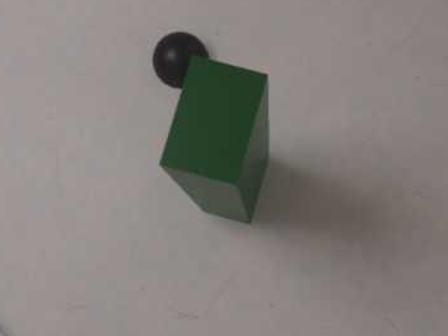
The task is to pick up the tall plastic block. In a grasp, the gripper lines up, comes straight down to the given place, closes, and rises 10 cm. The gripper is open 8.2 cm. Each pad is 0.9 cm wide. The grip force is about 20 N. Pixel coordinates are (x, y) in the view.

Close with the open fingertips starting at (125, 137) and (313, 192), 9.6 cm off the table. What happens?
It's held firmly, and lifts cleanly.
